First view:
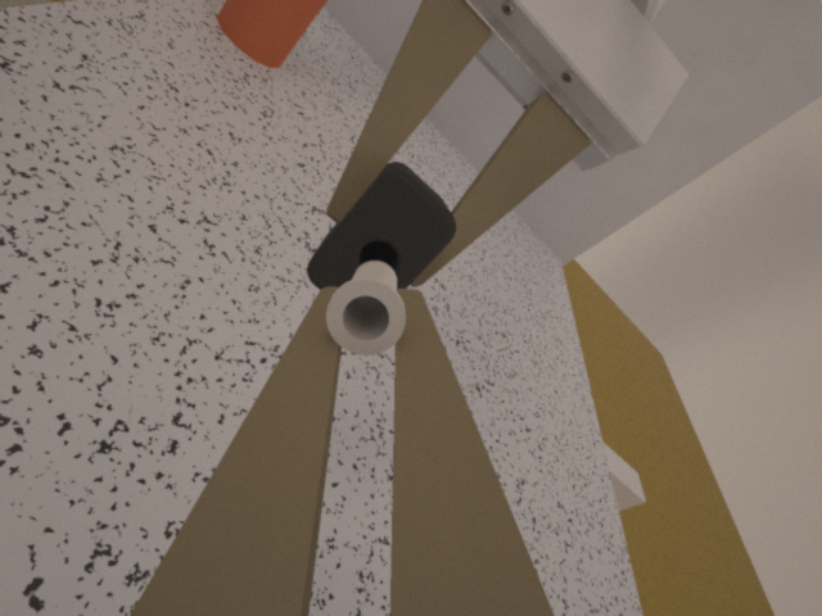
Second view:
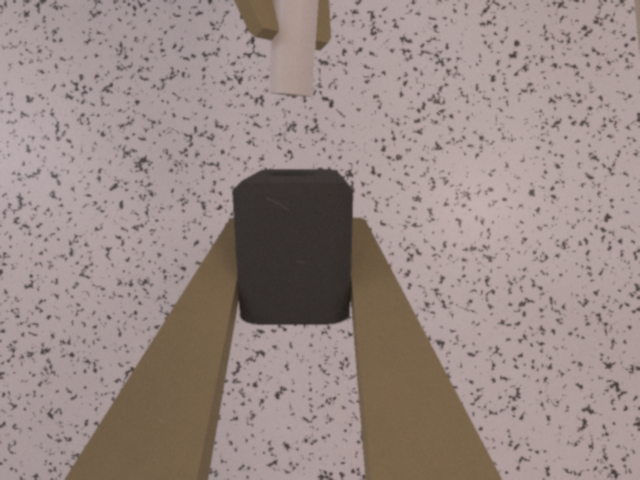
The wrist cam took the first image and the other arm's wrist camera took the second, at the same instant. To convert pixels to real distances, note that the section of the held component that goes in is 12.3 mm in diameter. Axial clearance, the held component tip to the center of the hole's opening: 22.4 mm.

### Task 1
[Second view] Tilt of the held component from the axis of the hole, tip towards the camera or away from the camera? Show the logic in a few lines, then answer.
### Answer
If it were straight, the held component would be seen about 96° from end-on
It's seen about 92° from end-on
Its rear end leans 96 - 92 = 4° towards the camera, so its tip points away from the camera
So: Away
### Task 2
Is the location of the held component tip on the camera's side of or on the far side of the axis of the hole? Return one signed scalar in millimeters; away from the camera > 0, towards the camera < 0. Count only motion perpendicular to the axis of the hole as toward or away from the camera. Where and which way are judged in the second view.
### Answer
0.0
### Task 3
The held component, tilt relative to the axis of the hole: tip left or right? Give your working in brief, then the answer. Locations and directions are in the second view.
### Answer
Tip at [290, 94]
20 mm back along its center line: [294, 15]
If it were straight, that would be at [289, 16]
The difference has a component of 4.9 px right
At about 3.7 px/mm, that's 4.9 / 3.7 = 1.3 mm
Its rear end leans asin(1.3 / 20) = 4° that way, so its tip points left
So: Left
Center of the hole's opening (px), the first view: [378, 260]
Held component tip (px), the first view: [375, 282]
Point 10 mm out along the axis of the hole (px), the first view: [376, 269]
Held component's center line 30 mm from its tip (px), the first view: [367, 313]
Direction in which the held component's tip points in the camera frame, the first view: [-0.02, -0.28, 0.96]
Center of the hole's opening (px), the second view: [292, 173]
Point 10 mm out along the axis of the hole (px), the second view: [291, 139]
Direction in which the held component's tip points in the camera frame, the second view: [-0.08, 0.94, 0.33]
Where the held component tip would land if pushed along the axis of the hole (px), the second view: [292, 173]
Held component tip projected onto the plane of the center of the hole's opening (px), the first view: [378, 260]
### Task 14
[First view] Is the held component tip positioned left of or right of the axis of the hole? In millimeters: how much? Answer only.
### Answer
0.0 mm
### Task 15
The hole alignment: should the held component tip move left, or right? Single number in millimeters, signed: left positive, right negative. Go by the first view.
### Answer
0.0
